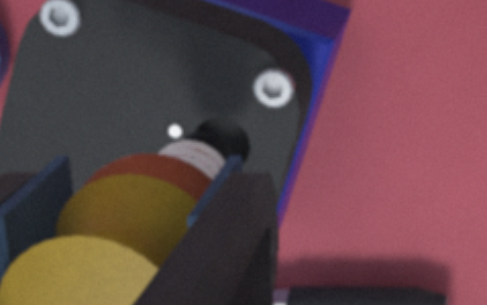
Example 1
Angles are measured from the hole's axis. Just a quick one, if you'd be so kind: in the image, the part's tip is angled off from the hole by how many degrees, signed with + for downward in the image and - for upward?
-3°
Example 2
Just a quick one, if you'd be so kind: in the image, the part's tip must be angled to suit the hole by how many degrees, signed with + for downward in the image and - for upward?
+3°
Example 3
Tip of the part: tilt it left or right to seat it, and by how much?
Left by 2°
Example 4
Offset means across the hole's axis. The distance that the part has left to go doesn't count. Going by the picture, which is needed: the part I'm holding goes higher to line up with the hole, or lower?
lower
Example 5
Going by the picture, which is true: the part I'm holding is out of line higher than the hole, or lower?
higher
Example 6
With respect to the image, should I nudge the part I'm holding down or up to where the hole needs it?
down
